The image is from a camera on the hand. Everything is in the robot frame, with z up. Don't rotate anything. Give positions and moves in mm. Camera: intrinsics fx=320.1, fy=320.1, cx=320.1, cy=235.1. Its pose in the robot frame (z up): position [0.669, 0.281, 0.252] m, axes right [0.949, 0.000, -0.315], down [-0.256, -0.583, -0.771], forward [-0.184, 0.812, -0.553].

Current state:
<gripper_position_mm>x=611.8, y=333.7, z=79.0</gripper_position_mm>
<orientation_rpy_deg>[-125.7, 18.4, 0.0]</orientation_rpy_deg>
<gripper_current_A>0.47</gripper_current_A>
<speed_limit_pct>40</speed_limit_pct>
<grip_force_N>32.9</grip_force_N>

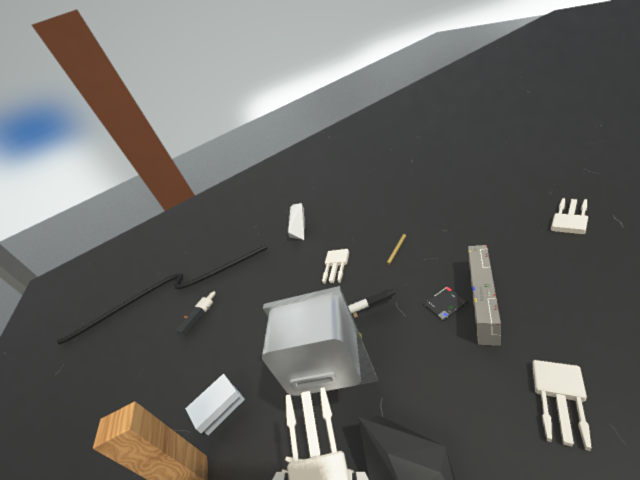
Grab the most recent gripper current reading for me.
0.47 A
